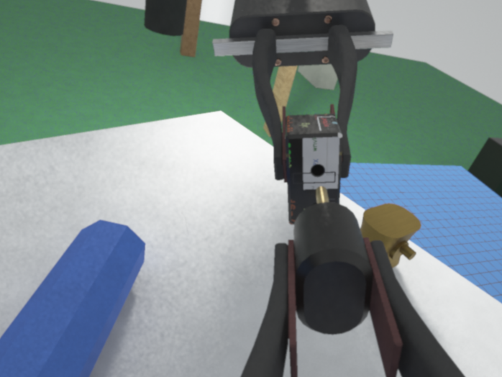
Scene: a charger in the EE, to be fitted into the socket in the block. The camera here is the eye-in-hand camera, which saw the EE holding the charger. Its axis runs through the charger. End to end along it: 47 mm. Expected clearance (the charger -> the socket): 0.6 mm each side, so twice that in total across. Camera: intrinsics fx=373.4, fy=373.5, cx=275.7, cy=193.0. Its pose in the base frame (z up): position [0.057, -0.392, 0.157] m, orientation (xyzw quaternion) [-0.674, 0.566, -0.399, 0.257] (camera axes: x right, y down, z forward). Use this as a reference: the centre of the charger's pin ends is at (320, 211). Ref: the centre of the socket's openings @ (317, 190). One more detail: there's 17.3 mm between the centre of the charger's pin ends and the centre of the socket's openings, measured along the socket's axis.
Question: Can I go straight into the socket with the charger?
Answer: Yes. It's lined up and straight, so slide it straight in.

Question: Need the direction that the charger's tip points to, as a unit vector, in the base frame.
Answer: [1.00, 0.00, -0.07]

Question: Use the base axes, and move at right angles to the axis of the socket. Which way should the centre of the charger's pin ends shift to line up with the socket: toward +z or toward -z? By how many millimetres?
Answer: 0 mm

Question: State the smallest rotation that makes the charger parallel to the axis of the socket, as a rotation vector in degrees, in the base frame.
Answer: [0, 0, 0]

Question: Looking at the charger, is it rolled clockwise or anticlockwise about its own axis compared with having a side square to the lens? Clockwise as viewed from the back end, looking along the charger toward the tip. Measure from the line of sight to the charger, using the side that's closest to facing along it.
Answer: Clockwise
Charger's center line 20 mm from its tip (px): (325, 242)
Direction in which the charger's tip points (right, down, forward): [0.02, -0.50, 0.87]
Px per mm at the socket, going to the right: 2.3
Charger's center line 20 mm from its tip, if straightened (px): (325, 242)
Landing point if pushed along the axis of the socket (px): (317, 190)
